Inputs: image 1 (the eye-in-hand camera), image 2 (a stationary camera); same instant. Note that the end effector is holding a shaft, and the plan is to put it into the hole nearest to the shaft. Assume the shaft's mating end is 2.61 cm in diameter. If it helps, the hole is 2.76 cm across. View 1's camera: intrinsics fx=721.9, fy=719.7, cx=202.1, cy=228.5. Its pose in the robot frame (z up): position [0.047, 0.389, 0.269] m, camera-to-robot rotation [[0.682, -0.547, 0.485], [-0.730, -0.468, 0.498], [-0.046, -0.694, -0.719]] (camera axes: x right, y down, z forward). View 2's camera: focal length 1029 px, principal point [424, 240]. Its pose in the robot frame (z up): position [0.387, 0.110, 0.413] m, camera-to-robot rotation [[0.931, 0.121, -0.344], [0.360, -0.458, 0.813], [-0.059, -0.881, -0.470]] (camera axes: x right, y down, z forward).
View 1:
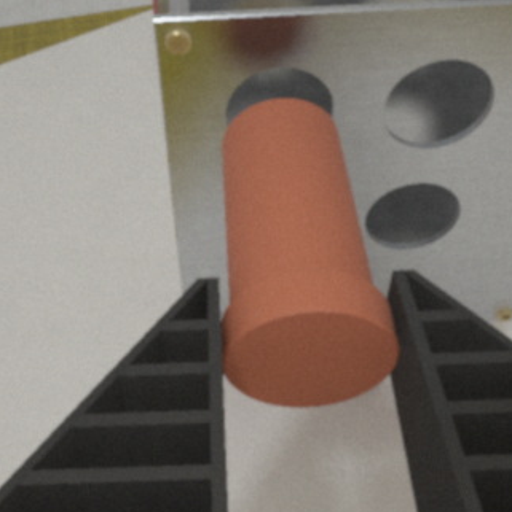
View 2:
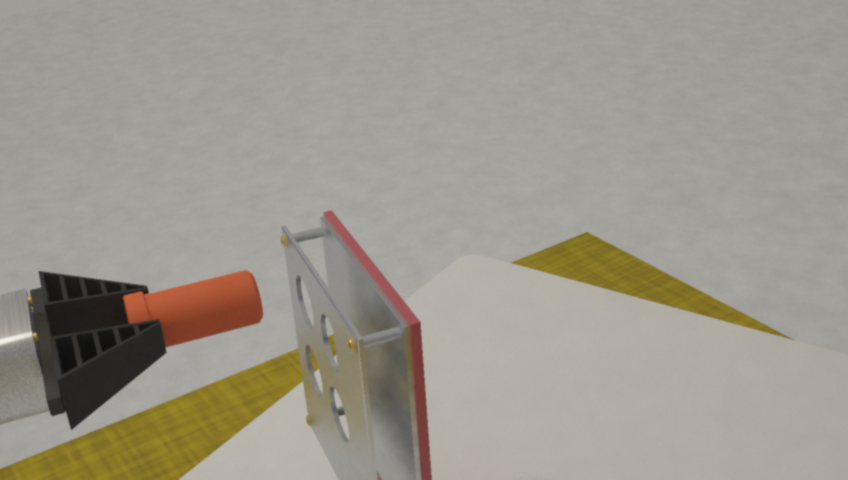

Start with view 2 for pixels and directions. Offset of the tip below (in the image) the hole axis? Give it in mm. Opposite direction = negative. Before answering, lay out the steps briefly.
Tip at [256, 295], hole at [304, 302]
Gap along the axis ≈ 22.2 mm
Pushed straight in, it lands at [301, 284]
Its miss has a component of 18.6 px toward the top of the picture
Scale that way ≈ 2.07 px/mm
Offset = 18.6 / 2.07 = 9.0 mm
Answer: -9.0
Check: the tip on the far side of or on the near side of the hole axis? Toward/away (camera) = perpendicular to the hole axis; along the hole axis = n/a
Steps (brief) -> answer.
View 2: tip at [256, 295], hole at [304, 302]
View 1: tip at [279, 141], hole at [279, 113]
Let g be the gap along the axis, d the offset away from view 2's camera, and s the offset downward in view 2
s ≈ -9.0 mm
In view 2 it looks 21.2 mm out along the axis: 0.98 g + 0.19 d = 21.2
In view 1 it looks -0.8 mm across the axis (right is positive): -0.92 d + 0.38 s = -0.8
Solving: g = 22.2 mm, d = -2.8 mm
Answer: Near side
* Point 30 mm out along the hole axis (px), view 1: [291, 194]
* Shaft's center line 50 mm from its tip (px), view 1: [304, 320]
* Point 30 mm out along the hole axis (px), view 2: [244, 318]
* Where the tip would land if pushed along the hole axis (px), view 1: [271, 83]
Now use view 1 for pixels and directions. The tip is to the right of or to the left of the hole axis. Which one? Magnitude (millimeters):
Left, 0.9 mm
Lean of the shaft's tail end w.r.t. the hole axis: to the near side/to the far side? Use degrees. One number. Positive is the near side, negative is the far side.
0
